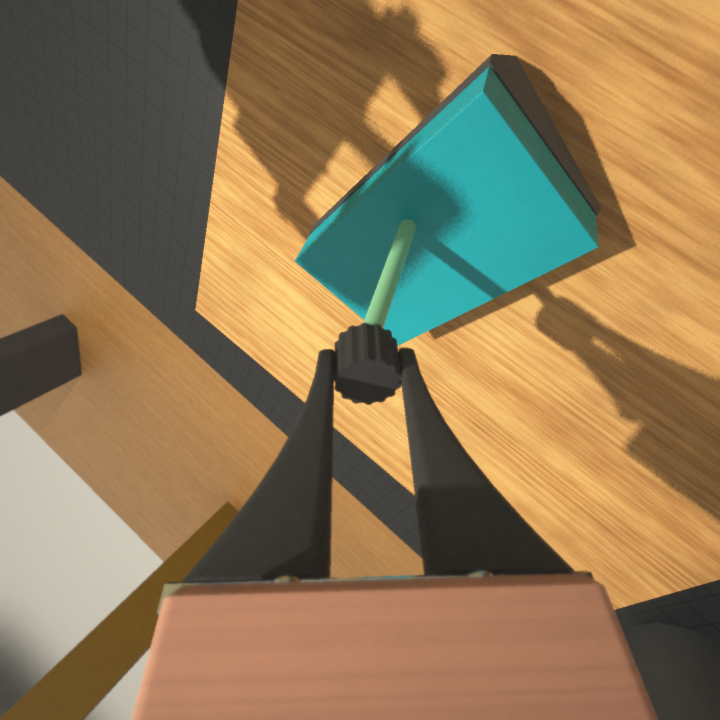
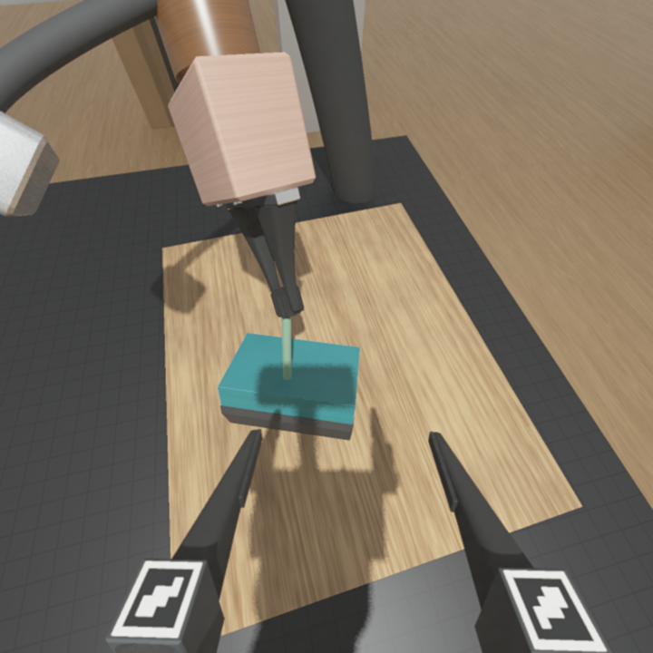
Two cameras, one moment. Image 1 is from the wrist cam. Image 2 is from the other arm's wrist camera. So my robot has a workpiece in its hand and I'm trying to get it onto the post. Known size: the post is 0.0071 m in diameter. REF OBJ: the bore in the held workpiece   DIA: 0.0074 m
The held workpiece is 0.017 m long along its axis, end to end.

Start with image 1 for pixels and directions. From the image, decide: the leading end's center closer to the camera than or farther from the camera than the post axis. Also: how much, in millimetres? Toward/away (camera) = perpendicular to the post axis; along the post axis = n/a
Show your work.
Image 1: leading end at [365, 346], post at [370, 333]
Image 2: leading end at [290, 311], post at [286, 316]
Let g be the gap along the axis, d the offset away from image 1's camera, and s the offset to the right in image 1
s ≈ 0.0 mm
In image 1 it looks 4.9 mm out along the axis: 0.76 g + 0.65 d = 4.9
In image 2 it looks 3.3 mm across the axis (right is positive): 0.96 d - 0.28 s = 3.3
Solving: g = 3.5 mm, d = 3.4 mm
=> 3.4 mm farther
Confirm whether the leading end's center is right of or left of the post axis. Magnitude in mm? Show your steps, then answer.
Leading end at [365, 346], post at [370, 333]
Gap along the axis ≈ 3.5 mm
Pushed straight on, it lands at [368, 339]
Its miss has a component of 0.0 px left
Scale that way ≈ 2.88 px/mm
Offset = 0.0 / 2.88 = 0.0 mm
=> 0.0 mm
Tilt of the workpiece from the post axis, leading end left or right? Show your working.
Leading end at [365, 346]
10 mm back along its center line: [366, 367]
If it were straight, that would be at [358, 369]
The difference has a component of 7.9 px right
At about 3.03 px/mm, that's 7.9 / 3.03 = 2.6 mm
Its back end leans asin(2.6 / 10) = 15° that way, so its leading end points left
=> Left
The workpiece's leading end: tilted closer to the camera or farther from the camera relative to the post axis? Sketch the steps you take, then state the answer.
Leading end at [365, 346]
10 mm back along its center line: [366, 367]
If it were straight, that would be at [358, 369]
The difference has a component of 3.1 px closer to the camera
At about 1.77 px/mm, that's 3.1 / 1.77 = 1.8 mm
Its back end leans asin(1.8 / 10) = 10° that way, so its leading end points farther from the camera
=> Farther
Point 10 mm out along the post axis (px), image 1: [362, 355]
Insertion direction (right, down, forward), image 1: [0.27, -0.76, 0.60]
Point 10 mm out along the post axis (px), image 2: [286, 304]
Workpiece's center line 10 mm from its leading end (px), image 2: [287, 299]
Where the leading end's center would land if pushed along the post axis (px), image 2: [290, 315]
